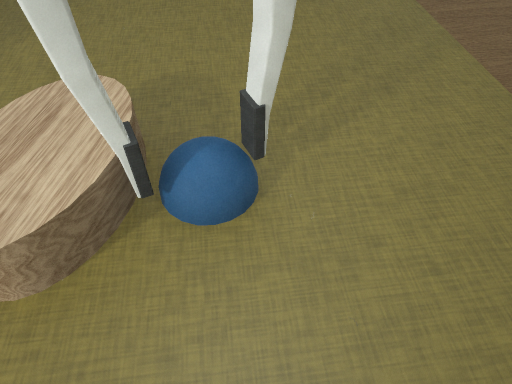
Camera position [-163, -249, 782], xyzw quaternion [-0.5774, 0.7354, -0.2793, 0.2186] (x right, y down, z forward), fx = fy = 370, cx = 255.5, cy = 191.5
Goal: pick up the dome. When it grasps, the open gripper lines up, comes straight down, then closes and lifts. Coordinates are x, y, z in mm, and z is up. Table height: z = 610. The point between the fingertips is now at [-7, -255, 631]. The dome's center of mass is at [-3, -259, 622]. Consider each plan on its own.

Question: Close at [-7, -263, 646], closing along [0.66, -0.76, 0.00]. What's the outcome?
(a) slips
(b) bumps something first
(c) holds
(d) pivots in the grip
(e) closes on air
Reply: e

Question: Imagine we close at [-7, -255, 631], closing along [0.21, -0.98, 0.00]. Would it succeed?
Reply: No
